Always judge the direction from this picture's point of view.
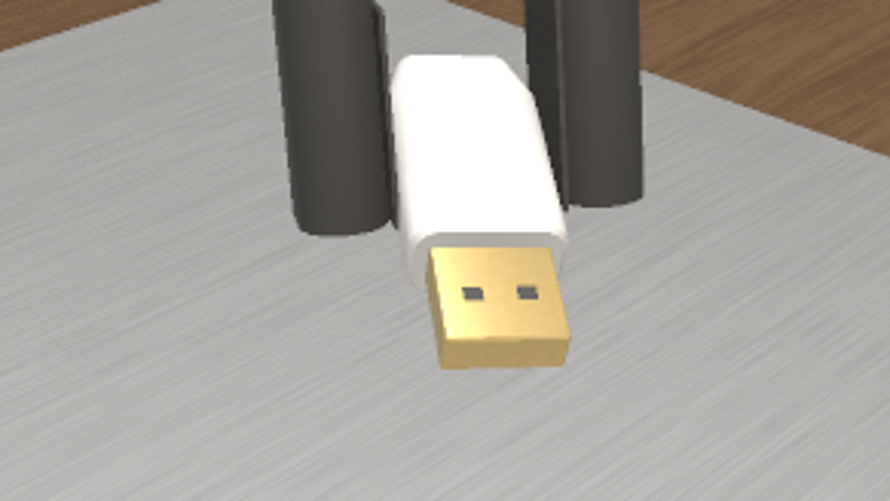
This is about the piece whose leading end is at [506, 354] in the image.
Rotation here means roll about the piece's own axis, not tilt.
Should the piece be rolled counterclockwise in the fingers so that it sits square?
yes

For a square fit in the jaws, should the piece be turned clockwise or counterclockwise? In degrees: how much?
counterclockwise, 5°
